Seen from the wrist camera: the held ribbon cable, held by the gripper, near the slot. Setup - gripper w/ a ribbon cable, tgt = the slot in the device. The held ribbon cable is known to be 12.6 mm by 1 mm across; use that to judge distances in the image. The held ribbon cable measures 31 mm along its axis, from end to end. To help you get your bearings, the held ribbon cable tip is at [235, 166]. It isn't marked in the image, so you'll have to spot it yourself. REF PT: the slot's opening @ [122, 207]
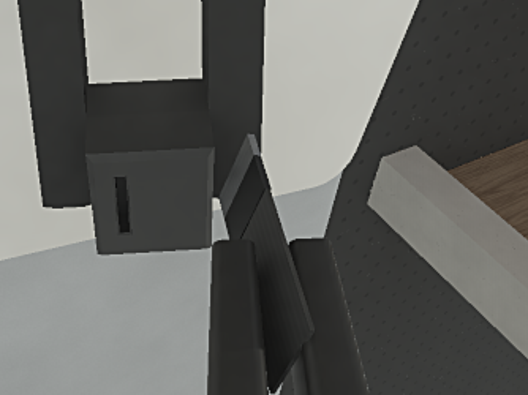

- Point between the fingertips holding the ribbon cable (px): [268, 269]
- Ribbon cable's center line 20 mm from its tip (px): [269, 285]
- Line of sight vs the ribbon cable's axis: 48°
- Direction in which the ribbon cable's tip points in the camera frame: [-0.15, -0.64, 0.75]
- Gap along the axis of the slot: 4.8 mm
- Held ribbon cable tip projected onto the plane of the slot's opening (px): [231, 141]

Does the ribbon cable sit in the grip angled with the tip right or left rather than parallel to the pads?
Left

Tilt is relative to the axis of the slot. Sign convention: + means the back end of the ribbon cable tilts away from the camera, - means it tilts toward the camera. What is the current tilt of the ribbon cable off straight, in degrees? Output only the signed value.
-2

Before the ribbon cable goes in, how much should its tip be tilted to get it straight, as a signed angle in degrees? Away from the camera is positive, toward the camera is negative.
-2°

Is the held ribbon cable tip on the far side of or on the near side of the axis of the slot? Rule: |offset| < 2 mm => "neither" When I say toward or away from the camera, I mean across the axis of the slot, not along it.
Near side

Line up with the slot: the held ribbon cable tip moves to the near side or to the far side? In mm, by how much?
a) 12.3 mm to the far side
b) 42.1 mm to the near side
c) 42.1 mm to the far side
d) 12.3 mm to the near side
a

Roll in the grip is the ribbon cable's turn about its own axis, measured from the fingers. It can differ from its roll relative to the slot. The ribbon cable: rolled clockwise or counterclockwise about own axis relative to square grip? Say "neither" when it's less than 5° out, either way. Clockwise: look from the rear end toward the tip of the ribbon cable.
Clockwise

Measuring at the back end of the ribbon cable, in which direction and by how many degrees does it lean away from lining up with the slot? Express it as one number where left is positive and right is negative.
-5°

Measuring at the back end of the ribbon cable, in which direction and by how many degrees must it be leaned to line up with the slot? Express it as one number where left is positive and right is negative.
+5°

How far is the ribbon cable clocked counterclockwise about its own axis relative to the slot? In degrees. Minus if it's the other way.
-17
